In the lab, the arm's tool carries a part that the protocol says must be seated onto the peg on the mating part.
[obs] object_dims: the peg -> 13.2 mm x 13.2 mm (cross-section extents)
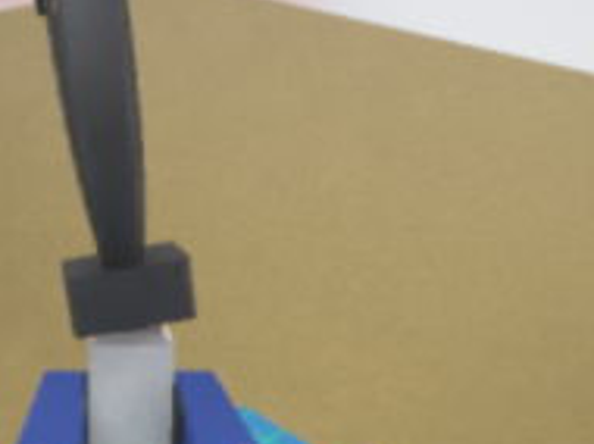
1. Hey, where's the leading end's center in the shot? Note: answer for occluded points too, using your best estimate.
[130, 316]
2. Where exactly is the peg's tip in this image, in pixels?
[130, 325]
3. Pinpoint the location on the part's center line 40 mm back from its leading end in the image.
[88, 42]
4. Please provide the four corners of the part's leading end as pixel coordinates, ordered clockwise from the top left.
[70, 313], [179, 294], [198, 318], [74, 340]
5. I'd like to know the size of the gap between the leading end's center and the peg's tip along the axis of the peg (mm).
2.0 mm
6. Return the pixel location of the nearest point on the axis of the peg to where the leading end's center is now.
[130, 313]
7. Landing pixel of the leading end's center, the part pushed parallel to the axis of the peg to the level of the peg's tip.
[130, 328]
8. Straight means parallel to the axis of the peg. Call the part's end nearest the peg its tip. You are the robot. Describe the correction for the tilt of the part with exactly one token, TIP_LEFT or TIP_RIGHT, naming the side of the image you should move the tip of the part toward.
TIP_LEFT
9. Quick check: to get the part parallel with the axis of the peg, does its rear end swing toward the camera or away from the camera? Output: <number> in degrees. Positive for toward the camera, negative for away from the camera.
0
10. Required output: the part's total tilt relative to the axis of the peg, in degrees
9°
